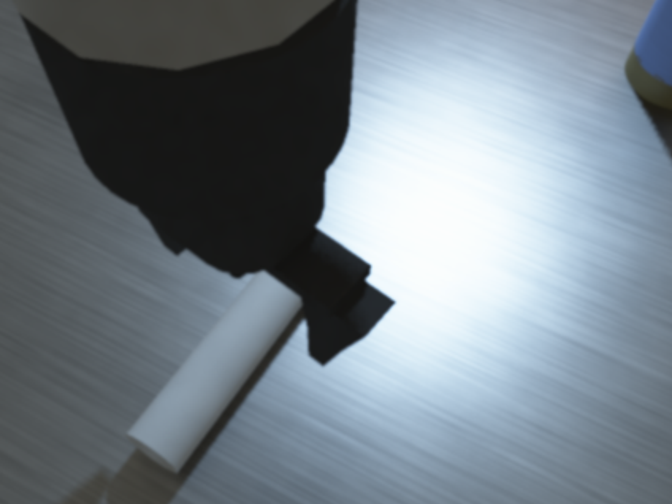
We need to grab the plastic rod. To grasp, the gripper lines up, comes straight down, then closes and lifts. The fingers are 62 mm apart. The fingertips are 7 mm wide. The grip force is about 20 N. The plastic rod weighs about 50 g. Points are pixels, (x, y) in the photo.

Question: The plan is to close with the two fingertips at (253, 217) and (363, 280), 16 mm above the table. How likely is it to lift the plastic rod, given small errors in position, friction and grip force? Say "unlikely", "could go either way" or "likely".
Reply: could go either way
